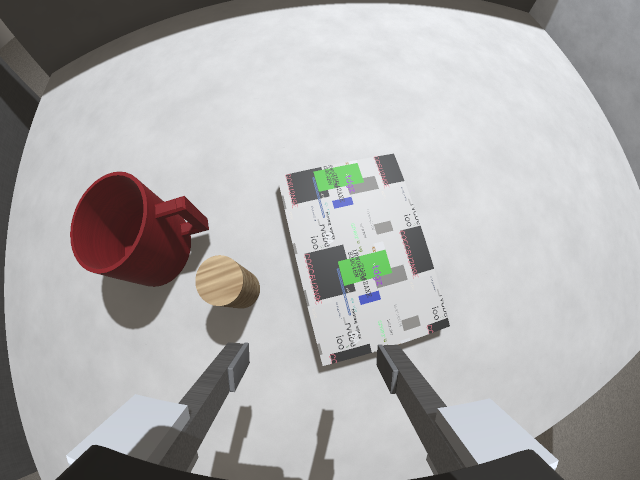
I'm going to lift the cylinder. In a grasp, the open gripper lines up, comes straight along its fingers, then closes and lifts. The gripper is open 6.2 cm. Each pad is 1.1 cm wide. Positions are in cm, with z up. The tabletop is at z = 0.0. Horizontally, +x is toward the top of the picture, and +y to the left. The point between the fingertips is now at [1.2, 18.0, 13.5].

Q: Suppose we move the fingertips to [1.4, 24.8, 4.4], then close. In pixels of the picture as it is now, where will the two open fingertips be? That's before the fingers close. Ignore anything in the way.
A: [194, 331] and [266, 336]

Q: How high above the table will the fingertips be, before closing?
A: 4.4 cm

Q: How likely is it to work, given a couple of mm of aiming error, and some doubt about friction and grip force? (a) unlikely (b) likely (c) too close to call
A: a
